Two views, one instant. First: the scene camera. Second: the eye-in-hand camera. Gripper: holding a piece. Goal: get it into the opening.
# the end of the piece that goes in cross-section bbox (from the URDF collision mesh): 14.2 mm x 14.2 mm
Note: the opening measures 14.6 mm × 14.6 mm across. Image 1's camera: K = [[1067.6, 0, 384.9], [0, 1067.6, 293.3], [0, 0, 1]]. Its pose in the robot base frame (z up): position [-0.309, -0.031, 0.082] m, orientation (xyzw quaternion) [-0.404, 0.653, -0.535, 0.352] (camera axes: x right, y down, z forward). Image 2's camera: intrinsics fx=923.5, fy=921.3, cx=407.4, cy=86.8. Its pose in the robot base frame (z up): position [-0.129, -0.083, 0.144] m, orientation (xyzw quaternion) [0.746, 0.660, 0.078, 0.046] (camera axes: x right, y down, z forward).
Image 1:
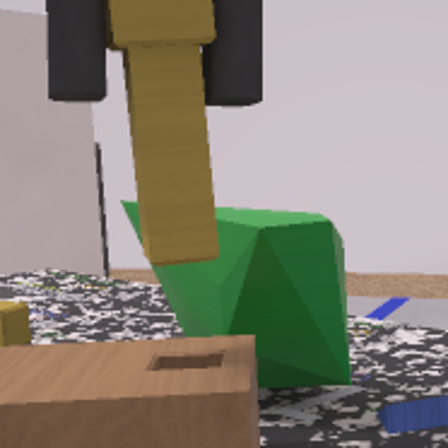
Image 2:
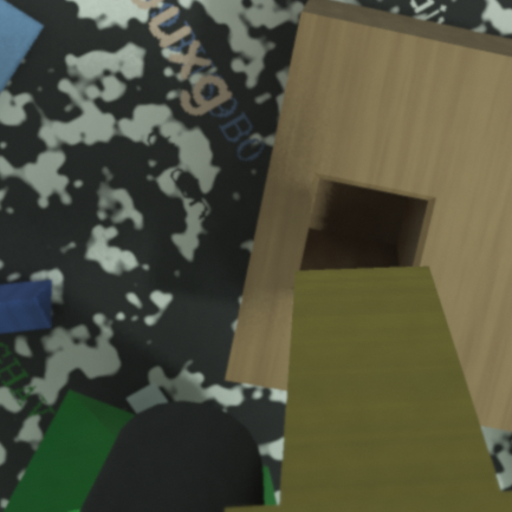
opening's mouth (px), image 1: [187, 359]
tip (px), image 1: [181, 259]
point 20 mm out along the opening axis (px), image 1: [182, 268]
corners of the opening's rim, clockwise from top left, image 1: [157, 353], [223, 350], [220, 366], [149, 369]
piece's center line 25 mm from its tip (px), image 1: [169, 141]
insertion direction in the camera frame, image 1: [0.03, 0.98, 0.18]
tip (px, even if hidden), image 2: [362, 327]
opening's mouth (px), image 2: [362, 243]
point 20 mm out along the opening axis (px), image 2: [363, 304]
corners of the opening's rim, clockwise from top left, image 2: [319, 179], [428, 202], [404, 305], [296, 284]
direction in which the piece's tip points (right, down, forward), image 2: [-0.09, -0.17, 0.98]
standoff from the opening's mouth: 21.6 mm
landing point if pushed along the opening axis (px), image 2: [361, 257]
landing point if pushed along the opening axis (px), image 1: [187, 357]
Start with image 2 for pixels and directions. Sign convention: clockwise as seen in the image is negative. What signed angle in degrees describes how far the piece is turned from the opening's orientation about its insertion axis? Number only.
13
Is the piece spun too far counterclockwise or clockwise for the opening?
Counterclockwise
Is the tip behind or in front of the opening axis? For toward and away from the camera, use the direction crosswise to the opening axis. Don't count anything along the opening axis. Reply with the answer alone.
behind
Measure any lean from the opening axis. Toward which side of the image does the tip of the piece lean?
Left
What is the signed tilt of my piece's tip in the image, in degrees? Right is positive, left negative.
-2°
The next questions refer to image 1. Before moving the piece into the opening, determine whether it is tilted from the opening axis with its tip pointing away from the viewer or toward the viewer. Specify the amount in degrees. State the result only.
0 degrees
